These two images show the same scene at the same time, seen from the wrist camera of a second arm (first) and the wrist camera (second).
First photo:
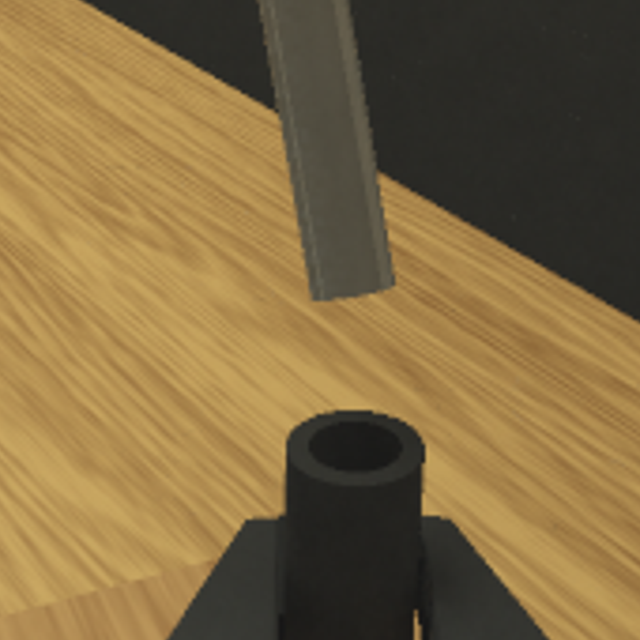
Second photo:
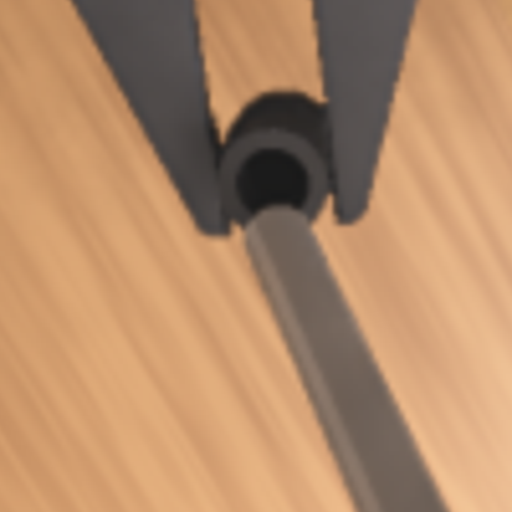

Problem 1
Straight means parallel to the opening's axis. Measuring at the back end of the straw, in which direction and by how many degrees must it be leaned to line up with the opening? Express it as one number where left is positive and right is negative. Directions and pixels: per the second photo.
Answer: +12°

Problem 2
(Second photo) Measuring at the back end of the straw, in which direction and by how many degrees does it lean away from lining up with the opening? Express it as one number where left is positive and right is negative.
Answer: -12°

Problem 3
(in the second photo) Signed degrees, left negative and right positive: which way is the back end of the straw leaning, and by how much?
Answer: +12°

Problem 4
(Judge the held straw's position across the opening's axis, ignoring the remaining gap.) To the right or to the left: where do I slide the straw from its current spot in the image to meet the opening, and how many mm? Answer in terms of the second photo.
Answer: To the left, 1 mm

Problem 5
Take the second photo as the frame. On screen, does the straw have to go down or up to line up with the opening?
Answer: Up

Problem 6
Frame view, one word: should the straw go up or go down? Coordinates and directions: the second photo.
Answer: up

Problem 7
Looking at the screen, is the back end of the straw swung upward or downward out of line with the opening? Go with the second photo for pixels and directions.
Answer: downward

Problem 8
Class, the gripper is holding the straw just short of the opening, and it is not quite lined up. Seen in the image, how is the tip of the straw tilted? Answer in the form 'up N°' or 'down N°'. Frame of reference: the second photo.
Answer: up 20°
